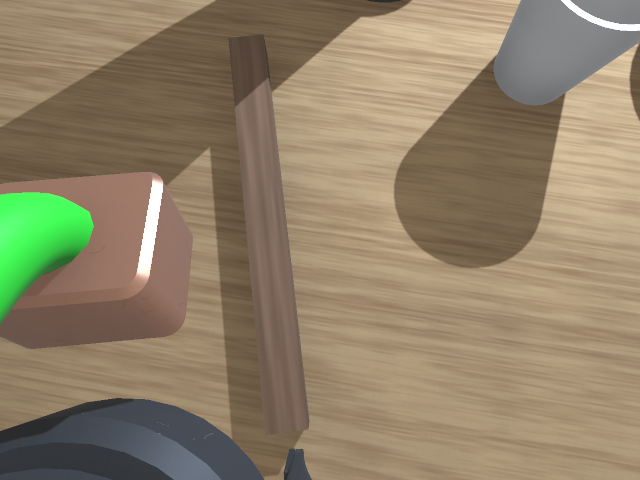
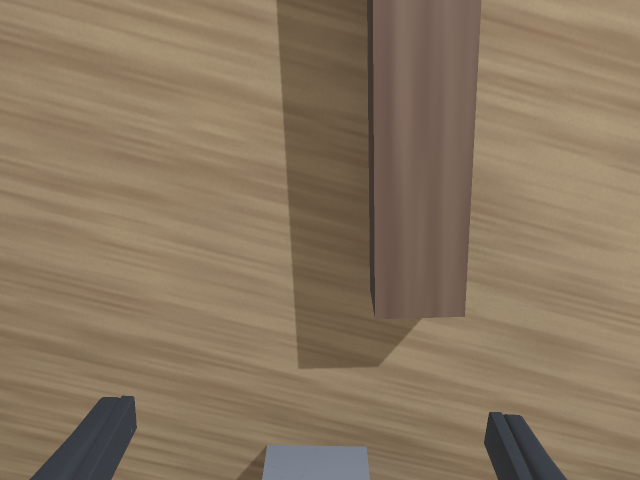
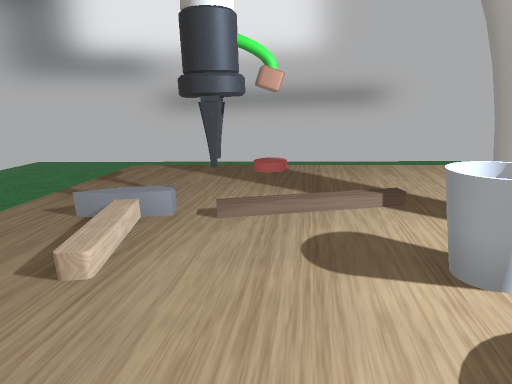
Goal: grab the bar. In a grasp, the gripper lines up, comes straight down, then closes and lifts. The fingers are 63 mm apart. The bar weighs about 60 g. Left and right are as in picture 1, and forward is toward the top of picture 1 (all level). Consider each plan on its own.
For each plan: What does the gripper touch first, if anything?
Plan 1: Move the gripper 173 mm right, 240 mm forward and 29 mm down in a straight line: The cup
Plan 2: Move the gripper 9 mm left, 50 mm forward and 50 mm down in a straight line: The bar
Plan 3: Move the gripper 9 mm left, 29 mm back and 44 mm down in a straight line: Nothing
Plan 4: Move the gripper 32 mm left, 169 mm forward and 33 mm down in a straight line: Nothing
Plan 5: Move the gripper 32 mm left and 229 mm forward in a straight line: Nothing
